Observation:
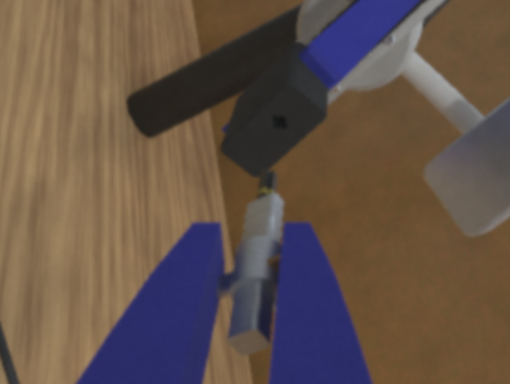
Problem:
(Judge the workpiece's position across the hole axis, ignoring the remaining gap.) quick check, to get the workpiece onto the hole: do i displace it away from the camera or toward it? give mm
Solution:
away from the camera, 1 mm
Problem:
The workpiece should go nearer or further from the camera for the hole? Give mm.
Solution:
Further, 1 mm.
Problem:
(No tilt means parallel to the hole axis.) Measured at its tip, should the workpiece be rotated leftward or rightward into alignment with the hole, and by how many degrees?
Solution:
Rightward, 3°
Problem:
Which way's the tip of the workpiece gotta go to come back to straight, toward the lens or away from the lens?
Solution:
Away
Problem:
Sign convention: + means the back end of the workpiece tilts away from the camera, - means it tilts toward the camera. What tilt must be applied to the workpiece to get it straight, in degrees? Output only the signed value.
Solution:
-5
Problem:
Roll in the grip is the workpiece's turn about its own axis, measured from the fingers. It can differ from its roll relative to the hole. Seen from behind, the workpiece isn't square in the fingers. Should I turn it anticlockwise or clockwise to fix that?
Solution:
clockwise
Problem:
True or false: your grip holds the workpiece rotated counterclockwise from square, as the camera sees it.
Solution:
True
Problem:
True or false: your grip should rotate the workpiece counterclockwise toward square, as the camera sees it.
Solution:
False
